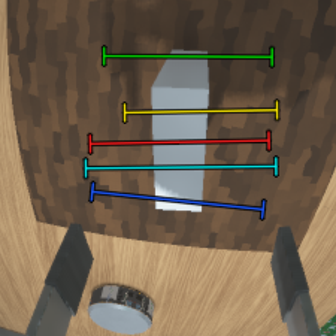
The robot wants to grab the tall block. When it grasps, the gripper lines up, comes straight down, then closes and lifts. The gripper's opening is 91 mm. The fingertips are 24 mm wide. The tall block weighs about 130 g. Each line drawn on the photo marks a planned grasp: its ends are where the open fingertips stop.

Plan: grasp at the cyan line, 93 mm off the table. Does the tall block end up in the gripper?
No.
